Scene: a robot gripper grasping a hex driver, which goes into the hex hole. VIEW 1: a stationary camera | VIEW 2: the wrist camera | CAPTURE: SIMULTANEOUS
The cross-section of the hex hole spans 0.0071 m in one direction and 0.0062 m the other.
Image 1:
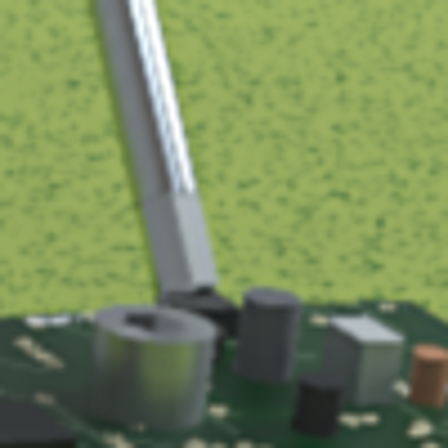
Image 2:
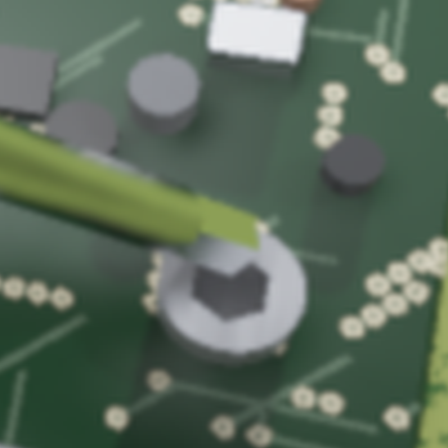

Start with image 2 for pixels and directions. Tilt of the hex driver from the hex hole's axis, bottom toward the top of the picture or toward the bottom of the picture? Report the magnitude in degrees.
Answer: 4.8° down
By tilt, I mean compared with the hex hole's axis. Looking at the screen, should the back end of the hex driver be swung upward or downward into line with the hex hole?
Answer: downward
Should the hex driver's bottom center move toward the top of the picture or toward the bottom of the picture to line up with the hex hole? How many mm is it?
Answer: 4 mm down
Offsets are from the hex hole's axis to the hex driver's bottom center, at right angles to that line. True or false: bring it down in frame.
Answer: True
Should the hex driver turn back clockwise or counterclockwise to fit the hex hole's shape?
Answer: clockwise
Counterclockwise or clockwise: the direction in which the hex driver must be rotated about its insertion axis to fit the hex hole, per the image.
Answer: clockwise
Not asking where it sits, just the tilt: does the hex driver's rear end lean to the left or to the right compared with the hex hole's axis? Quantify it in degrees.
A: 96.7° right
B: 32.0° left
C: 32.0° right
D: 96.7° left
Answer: B
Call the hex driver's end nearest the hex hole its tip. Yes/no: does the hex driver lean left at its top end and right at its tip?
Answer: yes
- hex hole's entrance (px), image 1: [154, 323]
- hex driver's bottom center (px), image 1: [188, 295]
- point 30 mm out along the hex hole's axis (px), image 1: [193, 30]
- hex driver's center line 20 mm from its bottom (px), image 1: [144, 104]
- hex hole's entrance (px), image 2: [230, 286]
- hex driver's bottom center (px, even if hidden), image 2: [230, 240]
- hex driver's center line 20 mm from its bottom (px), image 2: [100, 194]
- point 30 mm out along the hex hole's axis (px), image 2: [250, 219]
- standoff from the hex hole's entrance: 2 mm
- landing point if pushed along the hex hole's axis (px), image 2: [228, 245]
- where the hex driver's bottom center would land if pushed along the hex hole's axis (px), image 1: [184, 319]
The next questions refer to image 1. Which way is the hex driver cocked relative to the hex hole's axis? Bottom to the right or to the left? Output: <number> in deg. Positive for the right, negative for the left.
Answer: 20.2
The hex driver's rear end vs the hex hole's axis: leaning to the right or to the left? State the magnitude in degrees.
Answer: 20.2° left
